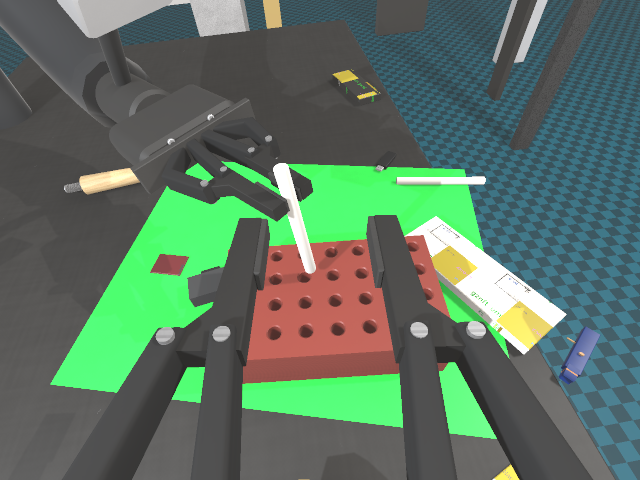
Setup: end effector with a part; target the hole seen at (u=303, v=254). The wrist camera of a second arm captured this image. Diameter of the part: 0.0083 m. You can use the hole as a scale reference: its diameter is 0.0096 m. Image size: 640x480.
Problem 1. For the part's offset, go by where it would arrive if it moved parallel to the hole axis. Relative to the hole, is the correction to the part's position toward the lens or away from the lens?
Away from the lens
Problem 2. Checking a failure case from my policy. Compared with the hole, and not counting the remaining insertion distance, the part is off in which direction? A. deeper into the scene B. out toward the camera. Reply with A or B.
B
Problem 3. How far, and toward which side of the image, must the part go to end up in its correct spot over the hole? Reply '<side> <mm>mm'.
left 3.8mm
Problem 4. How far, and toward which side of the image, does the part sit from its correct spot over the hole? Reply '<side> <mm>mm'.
right 3.8mm
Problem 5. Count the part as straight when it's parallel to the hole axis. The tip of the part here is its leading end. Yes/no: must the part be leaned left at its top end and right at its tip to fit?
no
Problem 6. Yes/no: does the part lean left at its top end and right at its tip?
yes
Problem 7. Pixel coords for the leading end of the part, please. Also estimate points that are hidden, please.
(310, 269)
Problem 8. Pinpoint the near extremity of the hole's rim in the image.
(304, 258)
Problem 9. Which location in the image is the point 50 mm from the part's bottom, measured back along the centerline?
(297, 225)
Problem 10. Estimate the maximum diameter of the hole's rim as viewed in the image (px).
12 px
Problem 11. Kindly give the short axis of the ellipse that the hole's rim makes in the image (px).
9 px
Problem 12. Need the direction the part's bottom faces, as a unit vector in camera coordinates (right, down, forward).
[0.16, 0.63, 0.76]
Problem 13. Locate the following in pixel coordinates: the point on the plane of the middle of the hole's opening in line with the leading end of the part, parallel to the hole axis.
(311, 276)
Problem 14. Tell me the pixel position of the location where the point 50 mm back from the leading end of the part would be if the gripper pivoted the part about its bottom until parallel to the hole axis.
(305, 224)
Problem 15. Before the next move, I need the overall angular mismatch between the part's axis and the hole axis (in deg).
5.7 deg
